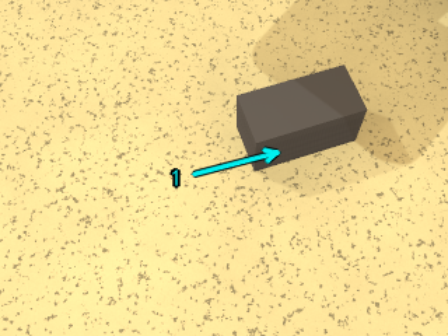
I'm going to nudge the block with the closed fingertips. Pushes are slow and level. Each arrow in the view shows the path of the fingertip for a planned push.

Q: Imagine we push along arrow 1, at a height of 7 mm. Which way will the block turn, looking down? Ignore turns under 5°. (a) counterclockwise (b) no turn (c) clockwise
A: a
